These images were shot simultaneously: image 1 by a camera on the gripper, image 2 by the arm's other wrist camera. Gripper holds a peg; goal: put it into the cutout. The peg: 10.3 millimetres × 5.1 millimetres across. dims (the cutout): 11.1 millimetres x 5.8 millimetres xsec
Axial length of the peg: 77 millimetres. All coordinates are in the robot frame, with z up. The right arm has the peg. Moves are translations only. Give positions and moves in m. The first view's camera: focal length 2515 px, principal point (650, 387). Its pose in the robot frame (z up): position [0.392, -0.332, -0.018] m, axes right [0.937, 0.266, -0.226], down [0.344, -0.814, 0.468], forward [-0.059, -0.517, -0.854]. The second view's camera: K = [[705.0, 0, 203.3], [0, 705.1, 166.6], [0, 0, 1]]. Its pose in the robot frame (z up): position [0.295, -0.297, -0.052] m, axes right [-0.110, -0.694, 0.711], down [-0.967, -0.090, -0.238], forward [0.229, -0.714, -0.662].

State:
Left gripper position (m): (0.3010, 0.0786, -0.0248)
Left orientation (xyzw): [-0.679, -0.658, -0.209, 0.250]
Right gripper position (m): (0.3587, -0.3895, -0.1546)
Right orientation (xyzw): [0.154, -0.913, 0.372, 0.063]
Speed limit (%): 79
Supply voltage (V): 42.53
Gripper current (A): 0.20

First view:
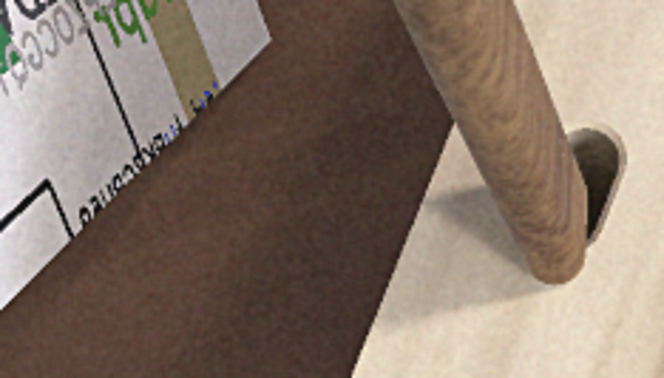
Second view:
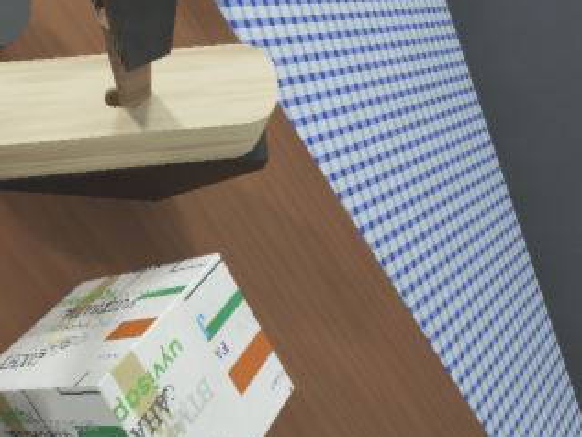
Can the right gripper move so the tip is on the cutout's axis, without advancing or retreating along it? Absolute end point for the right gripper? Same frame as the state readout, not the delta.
(0.3588, -0.3866, -0.1573)
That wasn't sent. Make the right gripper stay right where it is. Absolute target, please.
(0.3587, -0.3895, -0.1546)
